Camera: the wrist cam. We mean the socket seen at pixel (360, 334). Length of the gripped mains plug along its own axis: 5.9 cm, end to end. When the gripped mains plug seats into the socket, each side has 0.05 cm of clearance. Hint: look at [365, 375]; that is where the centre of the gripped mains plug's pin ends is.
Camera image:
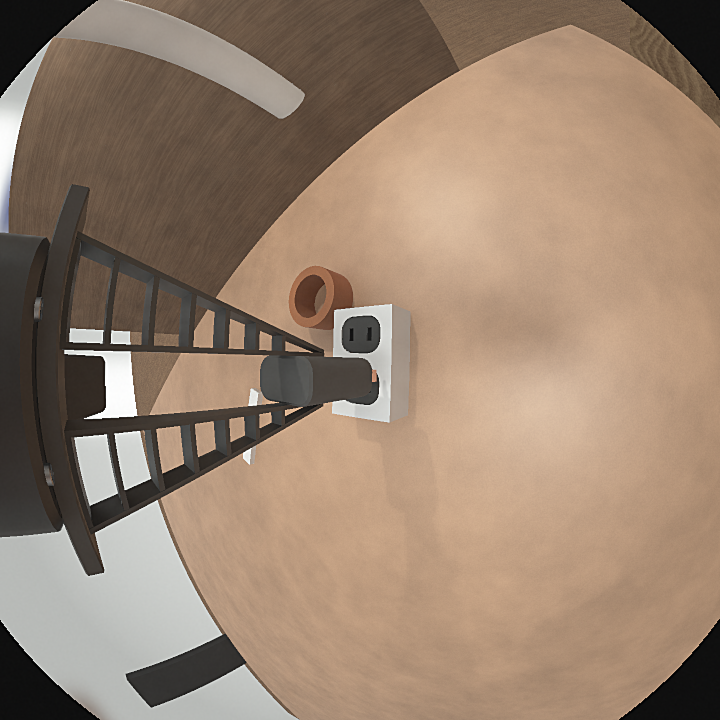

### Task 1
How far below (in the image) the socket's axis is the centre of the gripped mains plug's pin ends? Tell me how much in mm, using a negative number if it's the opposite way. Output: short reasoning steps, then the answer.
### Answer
Tip at [365, 375], socket at [360, 334]
Gap along the axis ≈ 6.9 mm
Pushed straight in, it lands at [372, 374]
Its miss has a component of 39.5 px down in the image
Scale that way ≈ 1.74 px/mm
Offset = 39.5 / 1.74 = 22.7 mm
So: 22.7
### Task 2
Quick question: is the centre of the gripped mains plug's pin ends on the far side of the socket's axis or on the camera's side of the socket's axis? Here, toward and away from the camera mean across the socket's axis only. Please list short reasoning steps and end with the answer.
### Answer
Tip at [365, 375], socket at [360, 334]
Gap along the axis ≈ 6.9 mm
Pushed straight in, it lands at [372, 374]
Its miss has a component of 14.3 px towards the camera
Scale that way ≈ 1.47 px/mm
Offset = 14.3 / 1.47 = 9.7 mm
So: camera's side
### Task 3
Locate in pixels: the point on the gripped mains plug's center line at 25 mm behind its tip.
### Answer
[337, 376]
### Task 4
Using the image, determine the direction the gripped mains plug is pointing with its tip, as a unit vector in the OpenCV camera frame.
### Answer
[0.56, 0.01, 0.83]
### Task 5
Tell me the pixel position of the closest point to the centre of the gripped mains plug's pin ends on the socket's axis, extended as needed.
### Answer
[353, 333]
